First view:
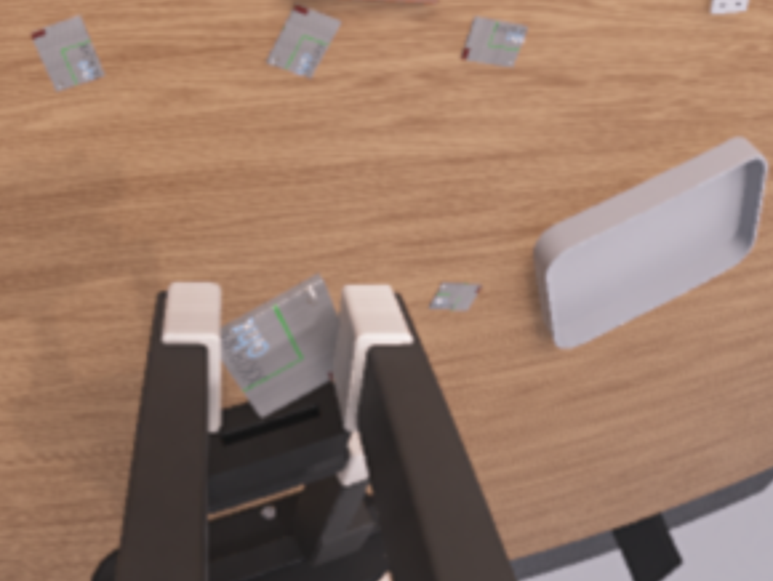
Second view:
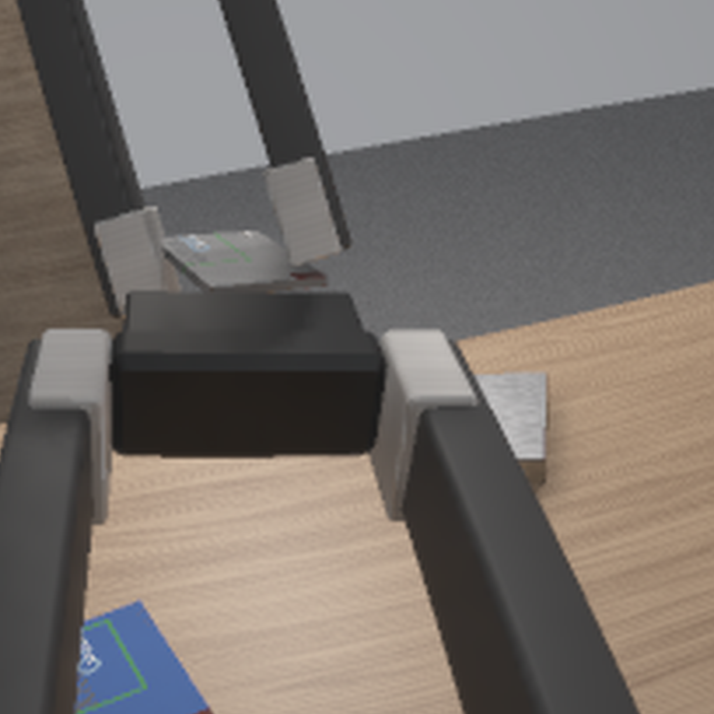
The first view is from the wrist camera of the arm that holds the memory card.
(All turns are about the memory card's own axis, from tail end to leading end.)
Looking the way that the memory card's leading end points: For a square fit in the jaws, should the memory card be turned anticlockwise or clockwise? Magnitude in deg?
Clockwise, 21.8 deg
